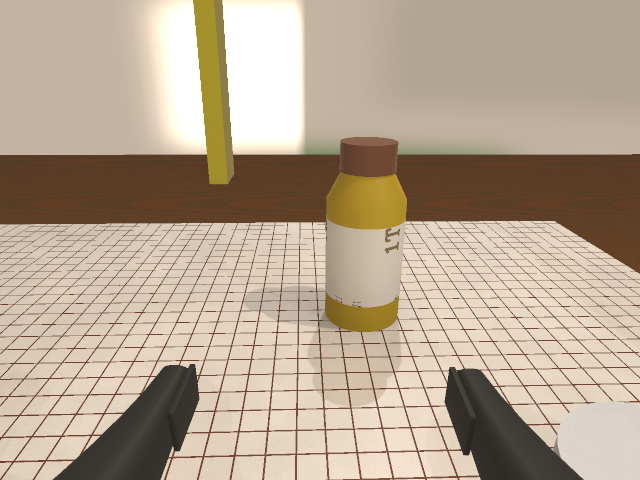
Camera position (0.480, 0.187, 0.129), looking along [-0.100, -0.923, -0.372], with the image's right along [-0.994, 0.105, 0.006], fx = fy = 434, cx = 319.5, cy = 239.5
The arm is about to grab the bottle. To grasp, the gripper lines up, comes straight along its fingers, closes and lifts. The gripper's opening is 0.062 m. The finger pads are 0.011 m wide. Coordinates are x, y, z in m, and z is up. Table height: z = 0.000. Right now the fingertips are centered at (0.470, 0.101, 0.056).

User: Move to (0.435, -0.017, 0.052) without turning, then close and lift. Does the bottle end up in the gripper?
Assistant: Yes.

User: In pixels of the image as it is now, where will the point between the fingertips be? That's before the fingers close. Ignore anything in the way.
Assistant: (365, 229)

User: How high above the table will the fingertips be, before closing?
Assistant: 0.052 m
